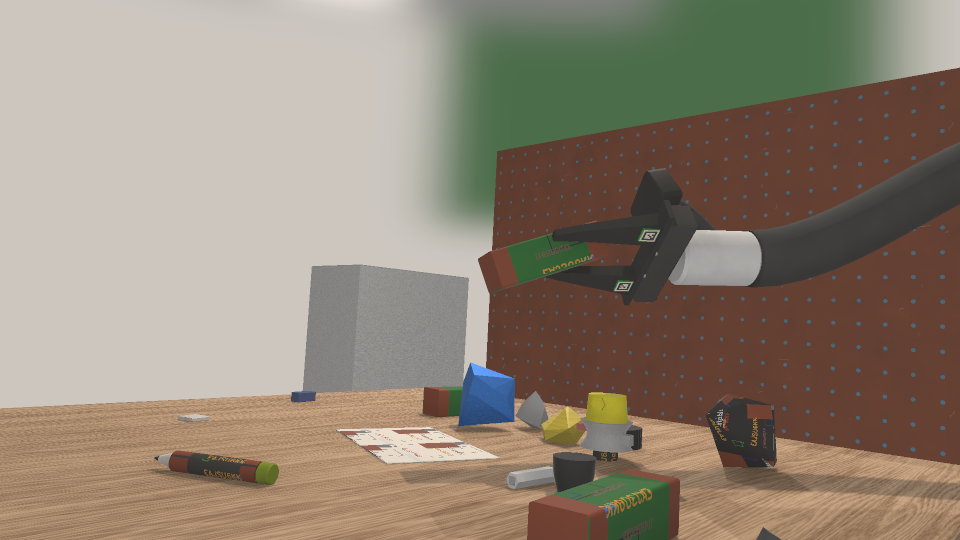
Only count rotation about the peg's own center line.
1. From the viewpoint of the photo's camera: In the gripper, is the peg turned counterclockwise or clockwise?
Clockwise
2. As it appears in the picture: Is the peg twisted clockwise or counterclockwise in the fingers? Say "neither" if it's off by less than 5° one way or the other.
Clockwise
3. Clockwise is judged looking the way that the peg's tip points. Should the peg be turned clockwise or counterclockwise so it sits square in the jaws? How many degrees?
29° clockwise
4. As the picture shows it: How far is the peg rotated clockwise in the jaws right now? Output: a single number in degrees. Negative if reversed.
29
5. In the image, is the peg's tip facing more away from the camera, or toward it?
Toward
